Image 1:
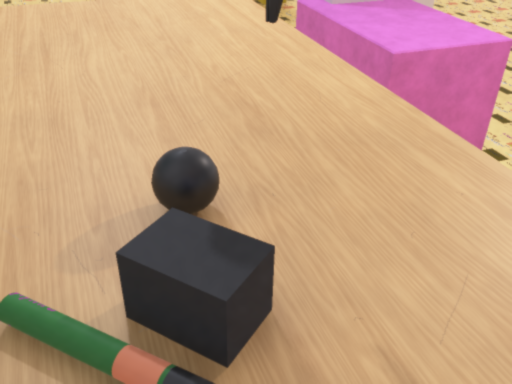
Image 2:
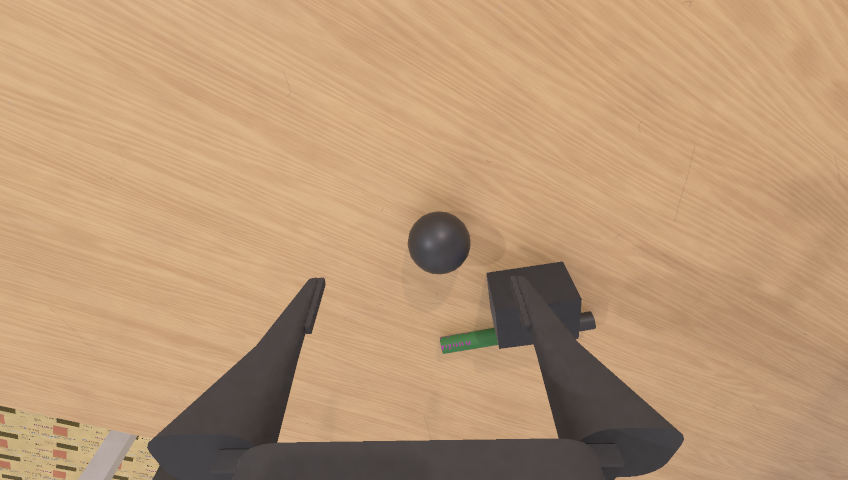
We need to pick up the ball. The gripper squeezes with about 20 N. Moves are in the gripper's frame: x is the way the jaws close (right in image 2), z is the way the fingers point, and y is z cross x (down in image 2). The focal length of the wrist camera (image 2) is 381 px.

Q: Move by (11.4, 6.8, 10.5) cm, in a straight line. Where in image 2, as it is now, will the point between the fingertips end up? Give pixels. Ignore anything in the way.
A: (566, 254)

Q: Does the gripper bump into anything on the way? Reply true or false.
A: false

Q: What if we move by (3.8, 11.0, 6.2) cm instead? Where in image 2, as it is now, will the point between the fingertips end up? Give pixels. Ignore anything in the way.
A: (469, 336)

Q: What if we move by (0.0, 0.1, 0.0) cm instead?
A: (418, 281)
